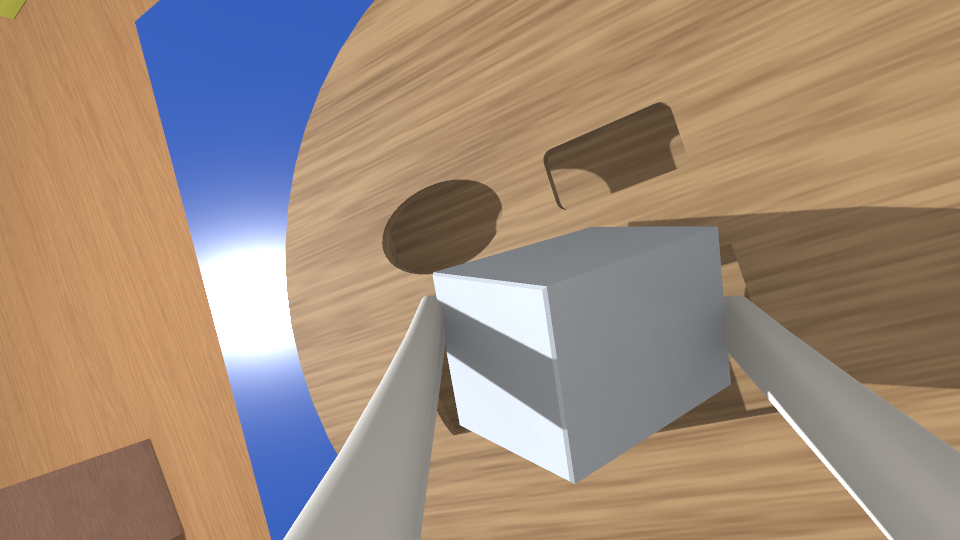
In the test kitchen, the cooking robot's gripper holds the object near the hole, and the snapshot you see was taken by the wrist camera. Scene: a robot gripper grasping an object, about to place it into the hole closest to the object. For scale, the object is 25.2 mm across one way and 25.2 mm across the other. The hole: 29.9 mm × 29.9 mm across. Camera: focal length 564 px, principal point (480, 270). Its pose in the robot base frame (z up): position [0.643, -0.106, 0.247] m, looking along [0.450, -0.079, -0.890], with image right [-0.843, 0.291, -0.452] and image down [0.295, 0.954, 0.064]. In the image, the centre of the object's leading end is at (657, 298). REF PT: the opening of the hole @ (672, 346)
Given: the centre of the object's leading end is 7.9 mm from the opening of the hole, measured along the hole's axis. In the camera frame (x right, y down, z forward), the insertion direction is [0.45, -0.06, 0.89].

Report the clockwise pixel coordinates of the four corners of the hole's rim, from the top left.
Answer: (573, 291), (731, 243), (788, 410), (620, 438)
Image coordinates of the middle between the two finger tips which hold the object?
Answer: (581, 315)
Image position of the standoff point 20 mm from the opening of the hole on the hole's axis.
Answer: (653, 370)
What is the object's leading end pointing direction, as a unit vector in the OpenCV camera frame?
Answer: [0.80, -0.24, 0.56]
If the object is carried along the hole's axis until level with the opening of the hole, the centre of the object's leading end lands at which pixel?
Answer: (664, 293)
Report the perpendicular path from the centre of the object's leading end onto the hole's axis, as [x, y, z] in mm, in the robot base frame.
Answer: [1.5, 9.6, 0.0]
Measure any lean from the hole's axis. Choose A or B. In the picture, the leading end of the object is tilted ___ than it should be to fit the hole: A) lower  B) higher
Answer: B
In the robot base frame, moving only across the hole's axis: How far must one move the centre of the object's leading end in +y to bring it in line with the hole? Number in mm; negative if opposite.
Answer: 9.6
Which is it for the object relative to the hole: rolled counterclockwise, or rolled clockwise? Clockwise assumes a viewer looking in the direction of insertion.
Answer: Clockwise
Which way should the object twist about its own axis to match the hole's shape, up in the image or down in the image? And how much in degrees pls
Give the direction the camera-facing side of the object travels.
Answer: Up, 16.3 degrees
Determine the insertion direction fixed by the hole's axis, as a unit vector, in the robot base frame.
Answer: [0.00, 0.00, -1.00]
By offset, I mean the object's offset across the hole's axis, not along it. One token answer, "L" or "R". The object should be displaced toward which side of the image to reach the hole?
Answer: R
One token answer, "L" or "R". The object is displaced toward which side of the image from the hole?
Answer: L
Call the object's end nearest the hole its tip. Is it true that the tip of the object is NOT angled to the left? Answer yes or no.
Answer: yes
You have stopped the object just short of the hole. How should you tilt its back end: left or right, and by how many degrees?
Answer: Right, 26.9°
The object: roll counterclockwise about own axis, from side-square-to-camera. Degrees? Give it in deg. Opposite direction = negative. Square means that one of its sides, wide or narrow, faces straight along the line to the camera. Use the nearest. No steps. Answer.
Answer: -24.7
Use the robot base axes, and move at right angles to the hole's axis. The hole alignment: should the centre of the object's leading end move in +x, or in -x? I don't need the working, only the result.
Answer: +x
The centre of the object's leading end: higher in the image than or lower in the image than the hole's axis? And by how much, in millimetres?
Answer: Higher, 9.6 mm
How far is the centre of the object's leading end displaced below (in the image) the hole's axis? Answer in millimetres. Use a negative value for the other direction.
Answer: -9.6
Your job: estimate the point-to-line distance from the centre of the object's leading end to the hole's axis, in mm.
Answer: 9.7 mm
